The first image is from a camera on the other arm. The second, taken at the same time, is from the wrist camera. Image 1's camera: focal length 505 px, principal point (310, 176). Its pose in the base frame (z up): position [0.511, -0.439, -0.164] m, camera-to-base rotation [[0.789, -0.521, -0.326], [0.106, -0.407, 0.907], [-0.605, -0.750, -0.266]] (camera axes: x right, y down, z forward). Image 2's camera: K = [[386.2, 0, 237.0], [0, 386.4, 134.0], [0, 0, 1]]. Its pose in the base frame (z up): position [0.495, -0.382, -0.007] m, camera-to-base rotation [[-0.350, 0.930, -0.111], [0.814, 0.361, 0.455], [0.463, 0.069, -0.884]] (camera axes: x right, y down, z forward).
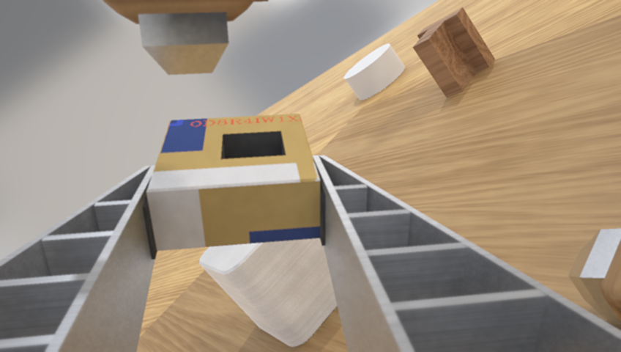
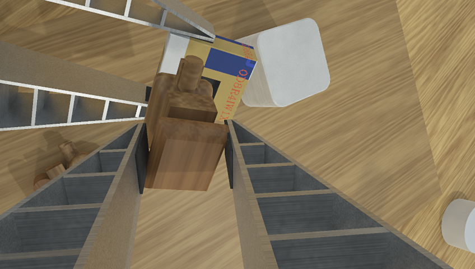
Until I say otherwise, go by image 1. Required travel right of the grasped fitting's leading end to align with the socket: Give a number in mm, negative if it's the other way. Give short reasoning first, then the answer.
Tip at (191, 71), socket at (252, 144)
Gap along the axis ≈ 24.5 mm
Pushed straight in, it lands at (204, 178)
Its miss has a component of 51.0 px left
Scale that way ≈ 4.19 px/mm
Offset = 51.0 / 4.19 = 12.2 mm
So: 12.2

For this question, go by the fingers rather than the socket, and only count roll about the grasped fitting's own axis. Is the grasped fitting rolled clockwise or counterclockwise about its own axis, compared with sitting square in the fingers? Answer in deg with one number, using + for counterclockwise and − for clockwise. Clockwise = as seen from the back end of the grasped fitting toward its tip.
-18

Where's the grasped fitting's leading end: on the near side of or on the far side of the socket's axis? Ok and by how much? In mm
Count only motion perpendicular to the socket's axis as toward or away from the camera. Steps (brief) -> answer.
Image 1: tip at (191, 71), socket at (252, 144)
Image 2: tip at (169, 87), socket at (200, 90)
Let g be the gap along the axis, d the offset away from image 1's camera, and s the offset to the right in image 1
s ≈ -12.2 mm
In image 1 it looks 15.4 mm out along the axis: 0.91 g + 0.4 d + 0.02 s = 15.4
In image 2 it looks -12.4 mm across the axis (right is positive): 0.95 d - 0.3 s = -12.4
Solving: g = 24.6 mm, d = -16.9 mm
So: 16.9 mm to the near side

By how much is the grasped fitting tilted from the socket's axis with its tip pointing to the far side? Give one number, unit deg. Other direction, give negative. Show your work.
Tip at (191, 71)
10 mm back along its center line: (186, 19)
If it were straight, that would be at (185, 20)
The difference has a component of 1.5 px to the far side
At about 0.98 px/mm, that's 1.5 / 0.98 = 1.5 mm
Its back end leans asin(1.5 / 10) = 9° that way, so its tip points to the near side
So: -9

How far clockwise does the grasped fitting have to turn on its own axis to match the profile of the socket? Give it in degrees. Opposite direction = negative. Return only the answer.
2
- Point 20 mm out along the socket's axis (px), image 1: (247, 67)
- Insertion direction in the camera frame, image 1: [0.01, 0.89, 0.46]
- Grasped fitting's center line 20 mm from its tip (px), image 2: (176, 116)
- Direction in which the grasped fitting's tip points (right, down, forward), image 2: [-0.25, -0.63, 0.74]
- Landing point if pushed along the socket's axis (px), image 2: (171, 60)

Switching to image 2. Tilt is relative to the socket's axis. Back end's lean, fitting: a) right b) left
a

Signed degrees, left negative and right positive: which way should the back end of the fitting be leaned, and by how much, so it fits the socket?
-9°
